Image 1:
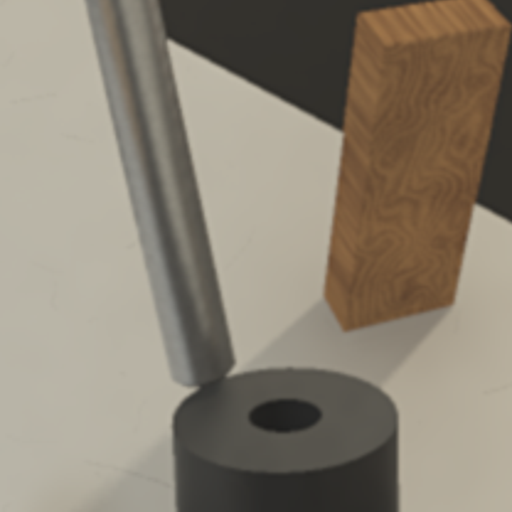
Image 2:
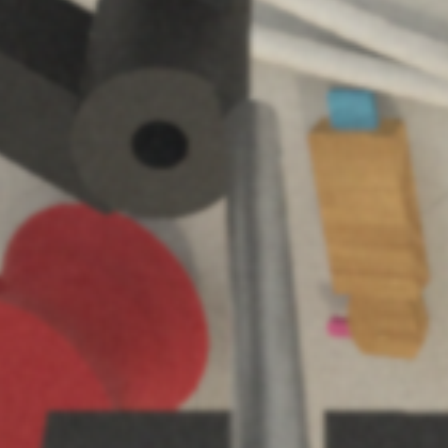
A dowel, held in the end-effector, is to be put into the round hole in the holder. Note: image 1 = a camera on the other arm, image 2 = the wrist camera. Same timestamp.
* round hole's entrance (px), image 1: x=285, y=415
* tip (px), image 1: x=204, y=373
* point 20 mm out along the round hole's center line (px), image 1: x=277, y=153
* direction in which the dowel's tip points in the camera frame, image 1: [0.18, 0.96, 0.22]
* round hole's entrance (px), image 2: x=159, y=145
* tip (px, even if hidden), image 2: x=252, y=123
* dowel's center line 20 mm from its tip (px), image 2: x=258, y=229
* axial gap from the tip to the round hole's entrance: 1 mm
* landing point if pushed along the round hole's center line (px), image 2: x=252, y=120
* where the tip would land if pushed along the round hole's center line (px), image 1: x=204, y=379
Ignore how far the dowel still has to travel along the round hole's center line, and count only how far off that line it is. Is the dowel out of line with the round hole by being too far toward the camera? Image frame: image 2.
Yes
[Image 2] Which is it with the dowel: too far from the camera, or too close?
Too close to the camera, 3 mm.
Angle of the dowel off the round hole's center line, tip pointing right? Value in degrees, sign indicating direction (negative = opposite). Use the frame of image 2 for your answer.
-1
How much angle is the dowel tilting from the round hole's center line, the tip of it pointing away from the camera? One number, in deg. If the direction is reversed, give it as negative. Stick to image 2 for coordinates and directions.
9
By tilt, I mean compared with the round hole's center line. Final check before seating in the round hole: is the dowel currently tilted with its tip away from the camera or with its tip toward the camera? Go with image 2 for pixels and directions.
It is tilted with its tip 9° away from the camera.
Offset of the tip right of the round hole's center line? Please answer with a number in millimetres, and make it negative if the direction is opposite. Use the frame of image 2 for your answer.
8
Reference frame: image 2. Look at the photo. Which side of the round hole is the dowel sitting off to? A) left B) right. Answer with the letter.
B
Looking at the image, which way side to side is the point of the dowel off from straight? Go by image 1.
Right
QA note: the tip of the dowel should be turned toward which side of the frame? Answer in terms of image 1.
Left
